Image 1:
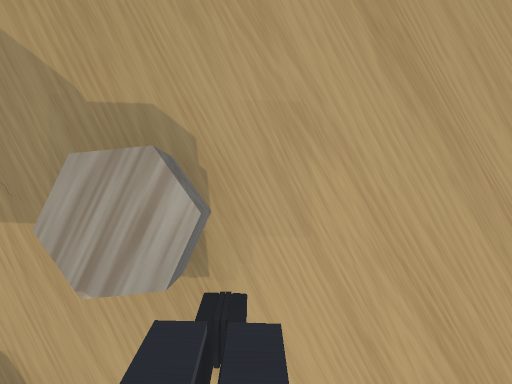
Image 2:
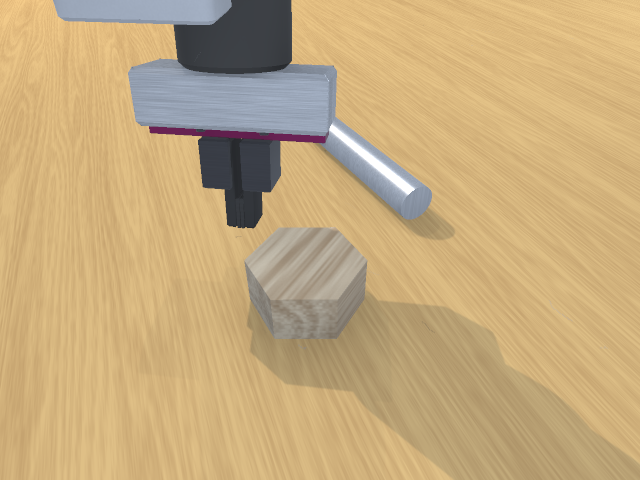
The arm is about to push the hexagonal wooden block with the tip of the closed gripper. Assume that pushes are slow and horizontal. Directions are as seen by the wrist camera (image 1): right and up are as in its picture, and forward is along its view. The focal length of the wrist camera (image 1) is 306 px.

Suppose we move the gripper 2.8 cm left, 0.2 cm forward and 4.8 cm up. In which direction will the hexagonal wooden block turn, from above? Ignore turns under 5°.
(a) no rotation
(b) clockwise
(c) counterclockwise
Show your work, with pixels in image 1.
The push goes from [225, 313] to [156, 193].
In image 1, it goes mostly up.
The center of mass is at [132, 219]. Projected to the push's height, it's at [122, 220].
The push's line passes right of the center of mass.
Pushing up, right of the center of mass, turns it counterclockwise.
Answer: c

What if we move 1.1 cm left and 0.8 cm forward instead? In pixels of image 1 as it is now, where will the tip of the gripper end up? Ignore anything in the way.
[201, 305]

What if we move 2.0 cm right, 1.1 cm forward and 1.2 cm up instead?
[274, 275]

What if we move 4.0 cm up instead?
[225, 213]
